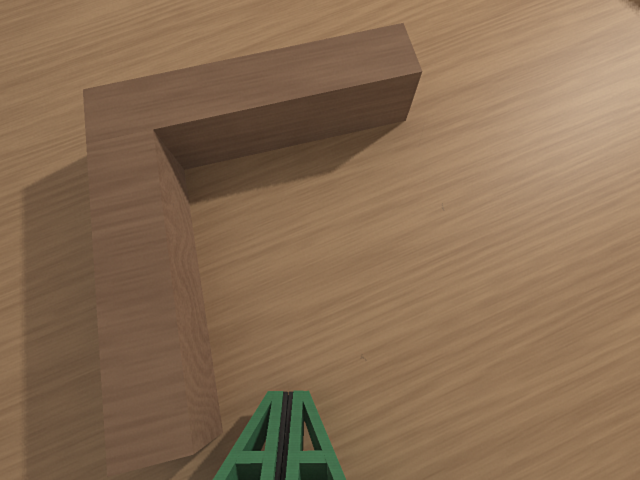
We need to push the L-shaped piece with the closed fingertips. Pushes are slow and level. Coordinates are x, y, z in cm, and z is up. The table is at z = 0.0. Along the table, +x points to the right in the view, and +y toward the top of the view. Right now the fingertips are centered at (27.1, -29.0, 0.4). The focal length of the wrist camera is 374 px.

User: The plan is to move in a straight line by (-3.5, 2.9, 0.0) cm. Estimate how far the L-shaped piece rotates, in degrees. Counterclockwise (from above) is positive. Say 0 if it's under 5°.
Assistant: -21

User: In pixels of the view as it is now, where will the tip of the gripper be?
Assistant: (169, 287)

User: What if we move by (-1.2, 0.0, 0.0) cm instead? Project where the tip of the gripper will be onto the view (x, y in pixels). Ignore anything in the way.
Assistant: (244, 400)
